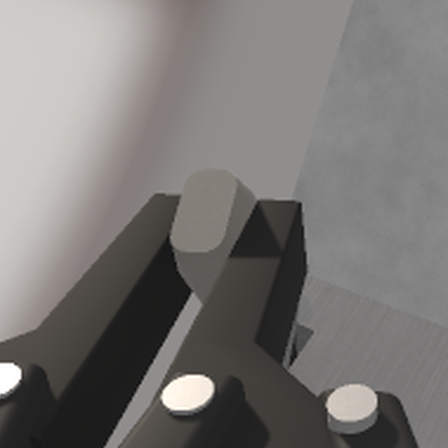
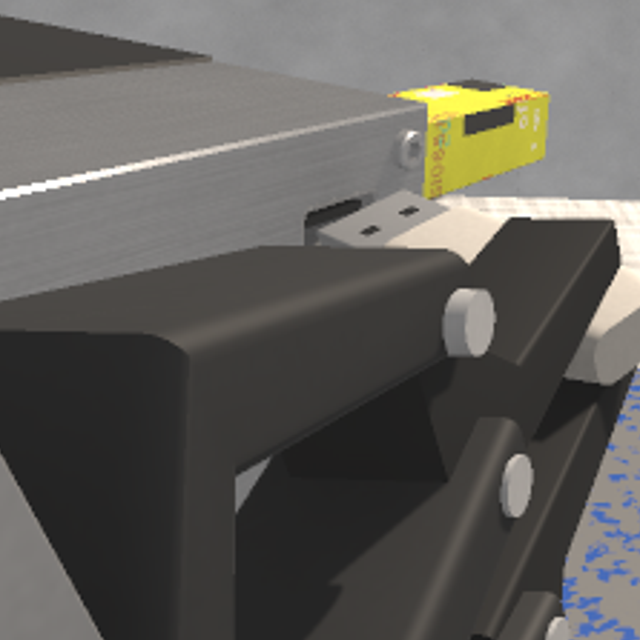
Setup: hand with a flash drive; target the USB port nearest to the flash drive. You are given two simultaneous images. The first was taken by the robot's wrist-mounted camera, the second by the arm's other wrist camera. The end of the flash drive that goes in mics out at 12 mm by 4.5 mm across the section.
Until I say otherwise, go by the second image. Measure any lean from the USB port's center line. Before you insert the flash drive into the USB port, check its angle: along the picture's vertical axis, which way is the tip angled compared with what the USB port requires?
Up

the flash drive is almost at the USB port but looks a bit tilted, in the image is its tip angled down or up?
its tip is angled up.

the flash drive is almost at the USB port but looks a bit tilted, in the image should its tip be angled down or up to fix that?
its tip should be angled down.

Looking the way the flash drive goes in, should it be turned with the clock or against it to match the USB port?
With it

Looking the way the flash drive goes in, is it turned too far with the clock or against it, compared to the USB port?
Against it

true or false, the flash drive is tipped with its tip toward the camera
false

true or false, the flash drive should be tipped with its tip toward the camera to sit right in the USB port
true
